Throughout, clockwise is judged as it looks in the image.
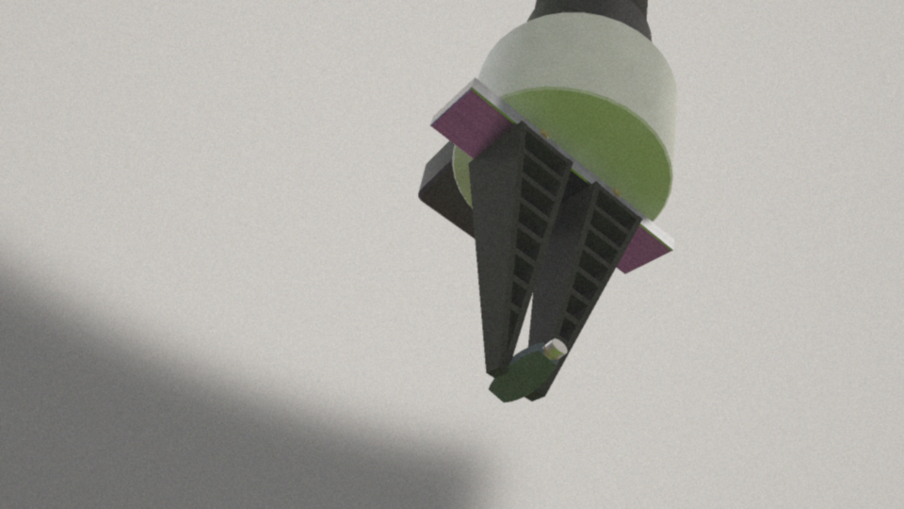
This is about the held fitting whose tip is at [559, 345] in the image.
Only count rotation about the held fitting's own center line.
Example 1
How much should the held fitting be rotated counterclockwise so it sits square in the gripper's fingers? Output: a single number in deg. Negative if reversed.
18

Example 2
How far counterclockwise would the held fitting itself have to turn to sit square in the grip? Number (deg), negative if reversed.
18

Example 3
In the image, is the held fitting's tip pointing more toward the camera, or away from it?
Toward
